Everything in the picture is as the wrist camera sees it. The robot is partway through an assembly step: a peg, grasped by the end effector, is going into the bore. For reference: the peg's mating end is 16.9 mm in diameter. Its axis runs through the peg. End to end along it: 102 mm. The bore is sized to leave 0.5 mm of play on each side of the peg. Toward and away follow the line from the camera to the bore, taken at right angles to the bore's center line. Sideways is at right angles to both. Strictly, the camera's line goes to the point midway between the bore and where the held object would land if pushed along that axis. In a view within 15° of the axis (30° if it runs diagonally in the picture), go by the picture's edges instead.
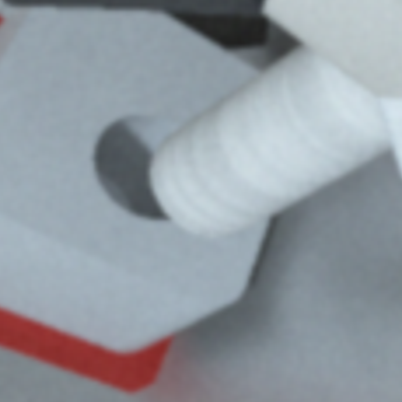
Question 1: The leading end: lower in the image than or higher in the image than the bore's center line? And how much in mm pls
lower, 6.3 mm
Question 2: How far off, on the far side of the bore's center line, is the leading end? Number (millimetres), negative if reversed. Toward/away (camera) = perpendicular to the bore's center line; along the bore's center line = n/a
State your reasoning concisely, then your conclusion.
Leading end at (210, 181), bore at (153, 167)
Gap along the axis ≈ 19.7 mm
Pushed straight in, it lands at (139, 225)
Its miss has a component of 48.7 px nearer to the camera
Scale that way ≈ 5.97 px/mm
Offset = 48.7 / 5.97 = 8.2 mm
Answer: -8.2
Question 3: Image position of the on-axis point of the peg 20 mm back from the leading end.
(293, 130)
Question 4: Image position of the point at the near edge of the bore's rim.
(107, 195)
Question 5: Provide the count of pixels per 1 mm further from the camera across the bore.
5.8
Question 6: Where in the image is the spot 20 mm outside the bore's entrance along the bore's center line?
(224, 119)
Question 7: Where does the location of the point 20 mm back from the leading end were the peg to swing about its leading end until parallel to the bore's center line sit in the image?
(293, 130)
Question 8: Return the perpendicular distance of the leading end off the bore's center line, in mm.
10.3 mm
